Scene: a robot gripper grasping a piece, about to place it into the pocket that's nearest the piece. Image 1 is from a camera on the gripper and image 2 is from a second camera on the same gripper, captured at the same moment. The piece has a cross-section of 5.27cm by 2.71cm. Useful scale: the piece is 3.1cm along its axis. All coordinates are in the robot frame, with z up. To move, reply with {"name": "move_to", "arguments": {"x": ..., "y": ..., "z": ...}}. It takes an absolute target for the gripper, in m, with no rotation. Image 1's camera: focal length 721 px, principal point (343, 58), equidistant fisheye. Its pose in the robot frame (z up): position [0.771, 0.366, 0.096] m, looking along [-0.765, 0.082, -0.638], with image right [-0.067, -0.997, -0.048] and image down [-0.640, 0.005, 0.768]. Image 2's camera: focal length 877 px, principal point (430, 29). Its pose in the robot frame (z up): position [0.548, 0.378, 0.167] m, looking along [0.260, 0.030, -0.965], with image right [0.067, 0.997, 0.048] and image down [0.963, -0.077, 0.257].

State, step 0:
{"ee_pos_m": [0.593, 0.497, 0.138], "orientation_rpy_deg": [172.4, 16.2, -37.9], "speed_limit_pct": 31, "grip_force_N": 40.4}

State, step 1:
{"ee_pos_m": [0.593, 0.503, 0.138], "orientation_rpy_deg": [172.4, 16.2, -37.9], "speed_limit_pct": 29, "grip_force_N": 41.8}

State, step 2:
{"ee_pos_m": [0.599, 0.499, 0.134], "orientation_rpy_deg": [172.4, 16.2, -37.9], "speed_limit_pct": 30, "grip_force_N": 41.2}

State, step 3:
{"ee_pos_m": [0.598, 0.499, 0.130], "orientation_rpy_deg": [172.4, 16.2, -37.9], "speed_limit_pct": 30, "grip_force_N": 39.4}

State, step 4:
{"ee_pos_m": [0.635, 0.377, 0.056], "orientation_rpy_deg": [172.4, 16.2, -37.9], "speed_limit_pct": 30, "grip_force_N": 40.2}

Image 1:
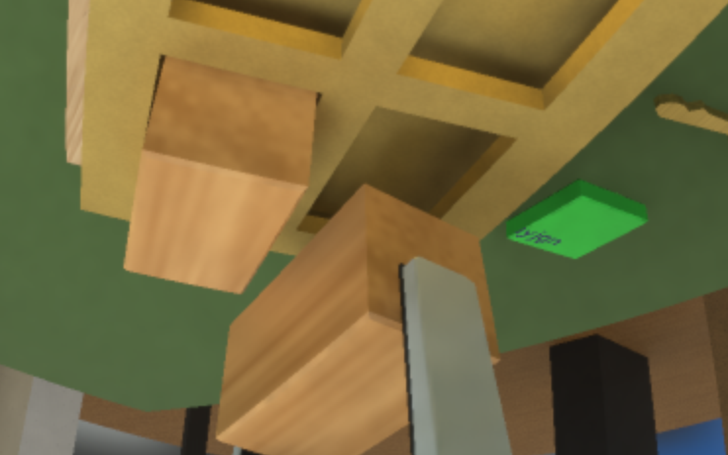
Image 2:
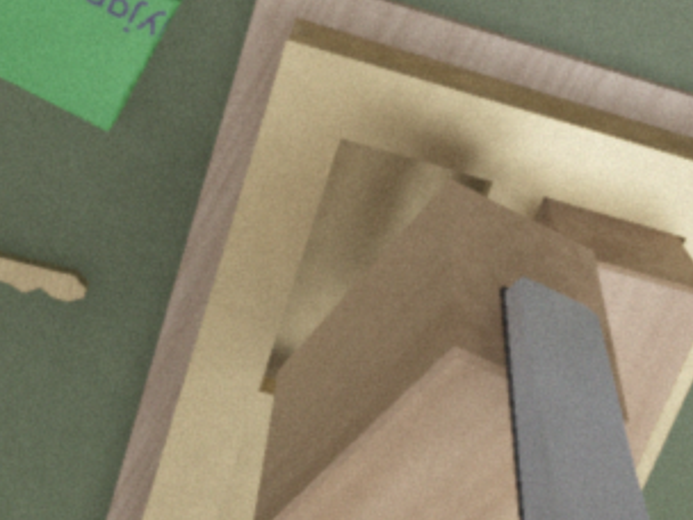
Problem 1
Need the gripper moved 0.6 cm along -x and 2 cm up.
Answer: {"name": "move_to", "arguments": {"x": 0.629, "y": 0.377, "z": 0.076}}

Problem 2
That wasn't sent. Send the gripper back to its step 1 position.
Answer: {"name": "move_to", "arguments": {"x": 0.593, "y": 0.503, "z": 0.138}}

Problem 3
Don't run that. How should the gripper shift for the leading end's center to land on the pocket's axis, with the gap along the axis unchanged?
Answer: {"name": "move_to", "arguments": {"x": 0.642, "y": 0.367, "z": 0.056}}
